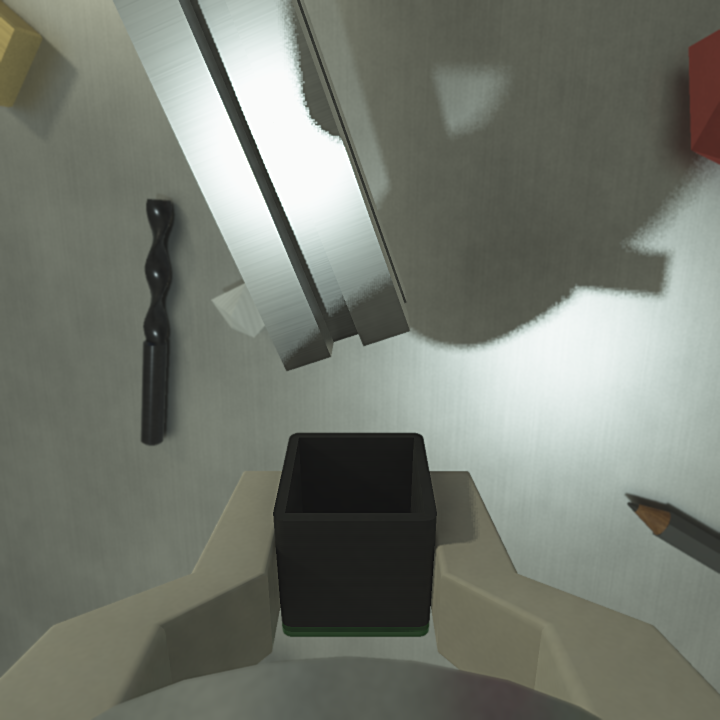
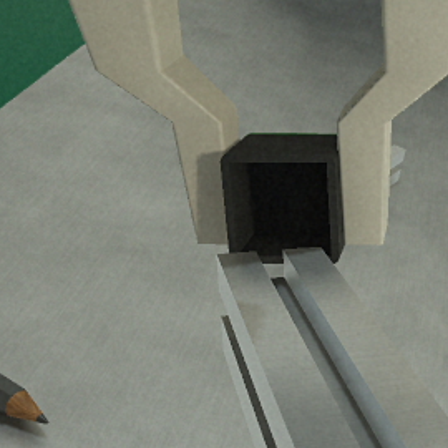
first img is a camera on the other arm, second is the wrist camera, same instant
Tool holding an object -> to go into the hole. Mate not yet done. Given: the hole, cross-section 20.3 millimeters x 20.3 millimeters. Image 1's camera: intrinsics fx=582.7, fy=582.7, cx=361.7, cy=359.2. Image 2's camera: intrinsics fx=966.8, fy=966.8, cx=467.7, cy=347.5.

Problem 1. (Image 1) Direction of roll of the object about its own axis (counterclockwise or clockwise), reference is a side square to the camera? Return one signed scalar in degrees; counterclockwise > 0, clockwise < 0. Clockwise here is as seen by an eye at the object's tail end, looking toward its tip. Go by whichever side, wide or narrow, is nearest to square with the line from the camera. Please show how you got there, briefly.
Across its tip, its midline runs from (295, 345) to (407, 307)
Square to the camera, that would run from (294, 349) to (405, 304)
So it's rolled about 11° clockwise
=> -11
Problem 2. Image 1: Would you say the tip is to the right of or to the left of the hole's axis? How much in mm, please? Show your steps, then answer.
Tip at (350, 326), hole at (355, 471)
Gap along the axis ≈ 20.0 mm
Pushed straight in, it lands at (351, 430)
Its miss has a component of 4.2 px left
Scale that way ≈ 5.85 px/mm
Offset = 4.2 / 5.85 = 0.7 mm
=> 0.7 mm left
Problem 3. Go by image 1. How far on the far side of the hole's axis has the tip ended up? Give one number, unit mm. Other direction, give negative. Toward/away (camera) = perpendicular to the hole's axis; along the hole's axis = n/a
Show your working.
Image 1: tip at (350, 326), hole at (355, 471)
Image 2: tip at (271, 299), hole at (281, 210)
Let g be the gap along the axis, d the offset away from image 1's camera, and s the offset to the right in image 1
s ≈ -0.7 mm
In image 1 it looks 23.6 mm out along the axis: 0.81 g + 0.58 d = 23.6
In image 2 it looks 8.3 mm across the axis (right is positive): 0.62 d - 0.79 s = 8.3
Solving: g = 20.2 mm, d = 12.5 mm
=> 12.5
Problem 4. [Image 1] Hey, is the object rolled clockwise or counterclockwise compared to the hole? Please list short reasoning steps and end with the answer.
Across its tip, its midline runs from (295, 345) to (407, 307)
Matched to the hole, that would run from (294, 346) to (407, 307)
So it's rolled about 2° clockwise
=> clockwise
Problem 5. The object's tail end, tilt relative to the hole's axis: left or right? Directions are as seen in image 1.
left
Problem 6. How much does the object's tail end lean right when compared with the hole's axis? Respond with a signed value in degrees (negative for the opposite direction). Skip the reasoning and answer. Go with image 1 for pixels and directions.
-20
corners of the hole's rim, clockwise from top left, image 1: (298, 437), (413, 437), (425, 512), (285, 512)
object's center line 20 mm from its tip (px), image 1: (304, 212)
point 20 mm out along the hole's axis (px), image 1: (355, 358)
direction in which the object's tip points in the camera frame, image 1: [0.35, 0.85, 0.39]
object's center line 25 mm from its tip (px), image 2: (295, 345)
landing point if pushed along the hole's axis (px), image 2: (289, 267)
